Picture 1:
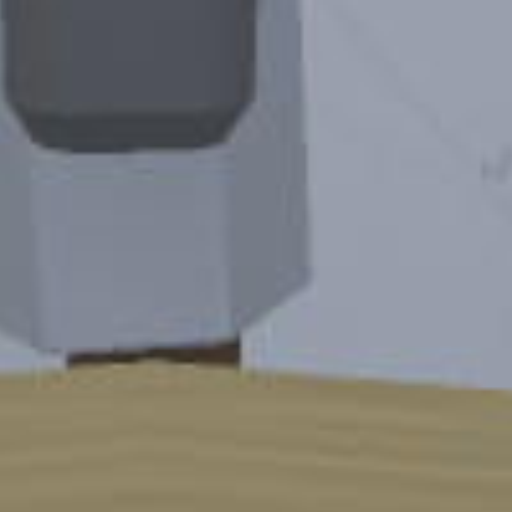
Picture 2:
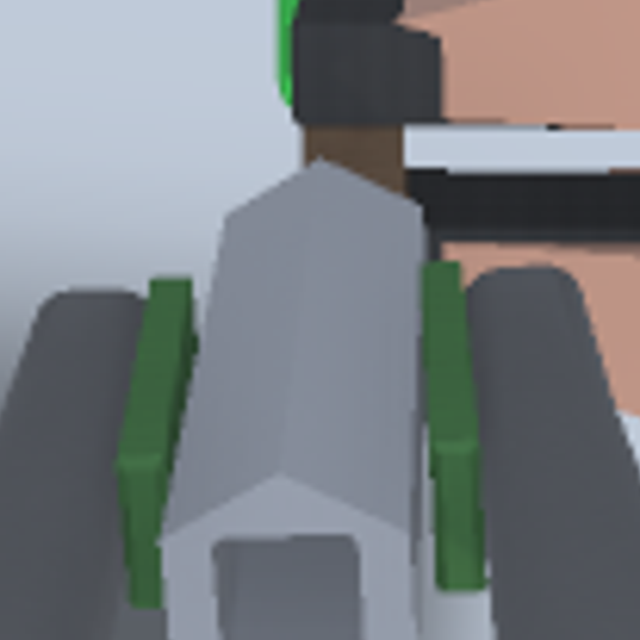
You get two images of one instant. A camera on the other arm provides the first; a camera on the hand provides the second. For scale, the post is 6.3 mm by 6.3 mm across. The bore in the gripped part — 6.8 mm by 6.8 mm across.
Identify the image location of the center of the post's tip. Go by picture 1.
(153, 330)
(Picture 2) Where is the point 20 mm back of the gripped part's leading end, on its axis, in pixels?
(309, 420)
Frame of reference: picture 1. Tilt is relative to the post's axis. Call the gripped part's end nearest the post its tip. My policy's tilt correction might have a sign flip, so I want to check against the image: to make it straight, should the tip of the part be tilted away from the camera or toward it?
The tip should be tilted away from the camera.
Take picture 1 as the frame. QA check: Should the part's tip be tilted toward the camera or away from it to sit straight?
The tip should be tilted 2° away from the camera.
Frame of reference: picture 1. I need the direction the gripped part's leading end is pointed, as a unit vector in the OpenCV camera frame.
[0.06, 0.90, 0.43]
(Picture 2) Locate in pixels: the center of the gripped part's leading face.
(327, 260)
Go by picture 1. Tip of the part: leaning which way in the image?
Right
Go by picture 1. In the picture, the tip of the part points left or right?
right
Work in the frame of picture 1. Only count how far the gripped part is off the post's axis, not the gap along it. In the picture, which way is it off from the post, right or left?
left
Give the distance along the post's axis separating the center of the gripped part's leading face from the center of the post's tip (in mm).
0.6
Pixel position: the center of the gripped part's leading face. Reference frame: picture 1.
(133, 300)
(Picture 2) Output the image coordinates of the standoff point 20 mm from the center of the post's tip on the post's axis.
(353, 380)
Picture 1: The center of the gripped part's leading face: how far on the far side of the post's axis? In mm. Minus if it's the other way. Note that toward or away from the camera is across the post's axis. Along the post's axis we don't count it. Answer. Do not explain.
1.5
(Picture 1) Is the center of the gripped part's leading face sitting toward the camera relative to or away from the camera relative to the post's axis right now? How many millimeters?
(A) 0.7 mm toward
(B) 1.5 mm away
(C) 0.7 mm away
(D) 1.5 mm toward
B
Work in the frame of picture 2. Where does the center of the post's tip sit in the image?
(353, 245)
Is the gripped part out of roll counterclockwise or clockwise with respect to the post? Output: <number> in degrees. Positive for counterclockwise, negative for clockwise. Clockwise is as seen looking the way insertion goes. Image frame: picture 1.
2
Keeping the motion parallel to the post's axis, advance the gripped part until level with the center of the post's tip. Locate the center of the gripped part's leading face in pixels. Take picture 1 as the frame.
(133, 314)
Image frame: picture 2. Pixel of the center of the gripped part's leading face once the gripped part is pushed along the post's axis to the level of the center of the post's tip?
(327, 257)
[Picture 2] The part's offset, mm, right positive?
-1.5 mm
